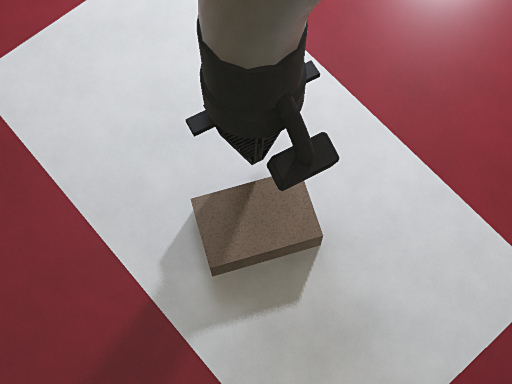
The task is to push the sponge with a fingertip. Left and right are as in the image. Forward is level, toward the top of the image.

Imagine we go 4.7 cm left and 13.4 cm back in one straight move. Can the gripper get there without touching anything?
No.
